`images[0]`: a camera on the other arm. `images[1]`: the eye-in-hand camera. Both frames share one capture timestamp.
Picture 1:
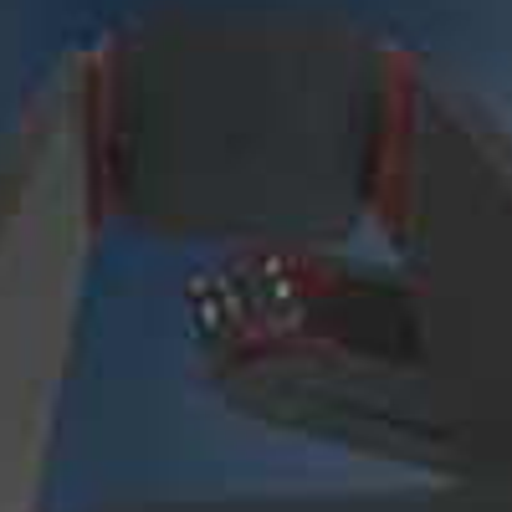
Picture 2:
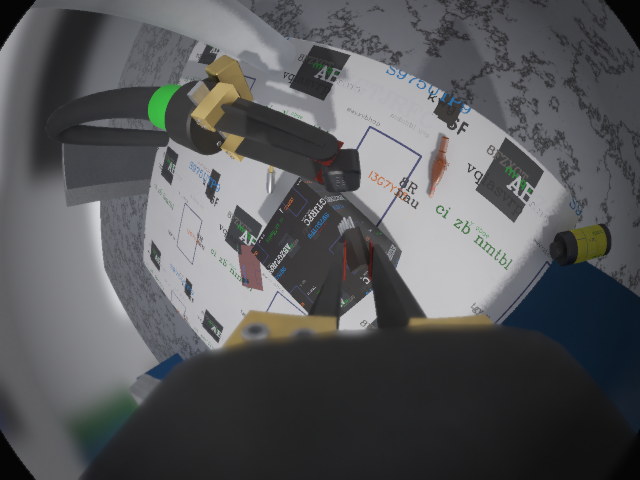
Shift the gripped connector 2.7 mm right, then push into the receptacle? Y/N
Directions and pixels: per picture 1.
No. Swing the gripped connector's back end 4° left and 18° closer to the camera, pivoting on its tip. Twist it 21° counterclockwise, as seen from its back end. Then make that move, and slide it straight in.
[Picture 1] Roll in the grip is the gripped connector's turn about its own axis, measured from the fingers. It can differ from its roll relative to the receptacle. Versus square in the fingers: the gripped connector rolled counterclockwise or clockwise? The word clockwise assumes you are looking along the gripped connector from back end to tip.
Clockwise
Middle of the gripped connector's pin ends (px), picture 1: [240, 284]
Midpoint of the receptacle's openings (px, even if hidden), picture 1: [273, 177]
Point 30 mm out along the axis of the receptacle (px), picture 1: [257, 305]
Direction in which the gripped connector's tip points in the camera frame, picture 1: [-0.15, -0.44, -0.88]
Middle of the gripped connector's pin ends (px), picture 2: [343, 221]
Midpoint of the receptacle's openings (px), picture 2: [340, 180]
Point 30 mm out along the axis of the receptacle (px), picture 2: [343, 228]
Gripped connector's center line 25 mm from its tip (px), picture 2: [359, 261]
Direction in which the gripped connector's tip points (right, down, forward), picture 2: [-0.31, -0.90, 0.30]
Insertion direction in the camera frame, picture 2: [-0.03, -0.98, 0.18]
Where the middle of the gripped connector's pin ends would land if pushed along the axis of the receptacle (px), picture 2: [341, 182]
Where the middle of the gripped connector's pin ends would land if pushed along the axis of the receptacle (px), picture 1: [250, 174]
